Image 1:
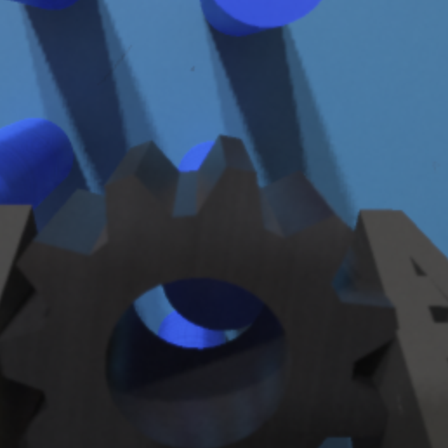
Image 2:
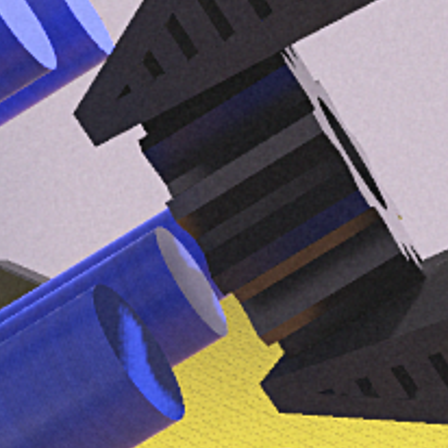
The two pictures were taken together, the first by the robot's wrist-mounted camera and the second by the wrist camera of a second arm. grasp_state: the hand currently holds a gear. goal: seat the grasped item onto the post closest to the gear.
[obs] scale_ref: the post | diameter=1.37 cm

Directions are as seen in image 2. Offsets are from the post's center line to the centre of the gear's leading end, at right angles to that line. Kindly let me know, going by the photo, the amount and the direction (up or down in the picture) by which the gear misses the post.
Up, 2.7 mm
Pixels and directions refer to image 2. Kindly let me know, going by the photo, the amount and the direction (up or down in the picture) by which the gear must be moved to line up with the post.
Down, 2.7 mm
